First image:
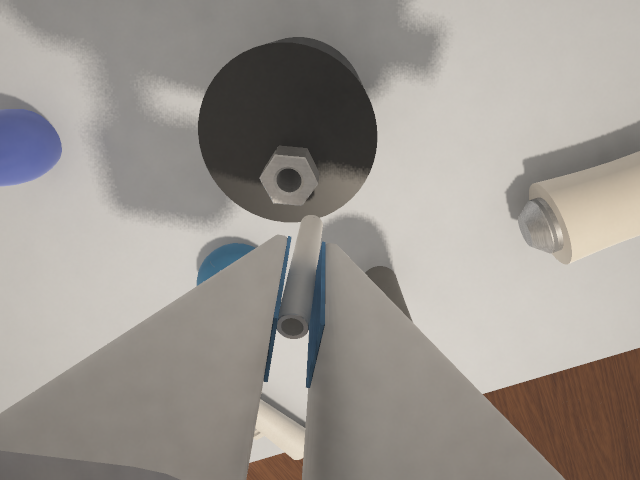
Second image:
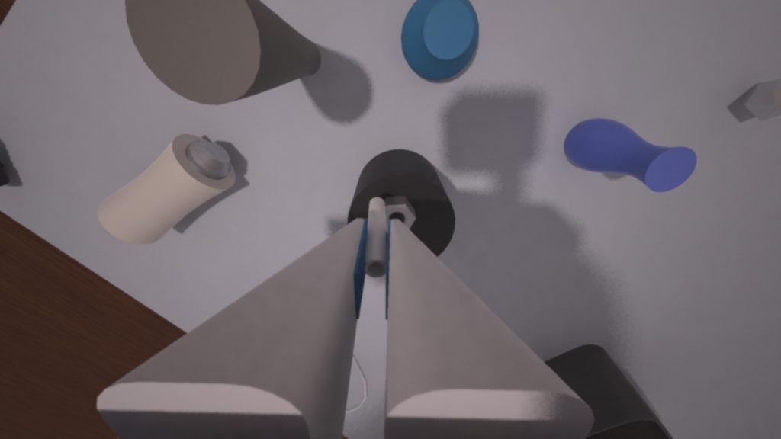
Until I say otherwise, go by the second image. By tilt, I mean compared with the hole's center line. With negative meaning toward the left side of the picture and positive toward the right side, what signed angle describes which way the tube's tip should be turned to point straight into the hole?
+2°

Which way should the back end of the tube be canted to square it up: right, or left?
It should be canted left.

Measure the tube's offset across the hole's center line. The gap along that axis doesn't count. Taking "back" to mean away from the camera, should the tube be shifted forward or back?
back

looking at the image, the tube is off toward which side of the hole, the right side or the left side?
the left side

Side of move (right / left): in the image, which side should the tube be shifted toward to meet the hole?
Right

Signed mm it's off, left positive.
8.9 mm
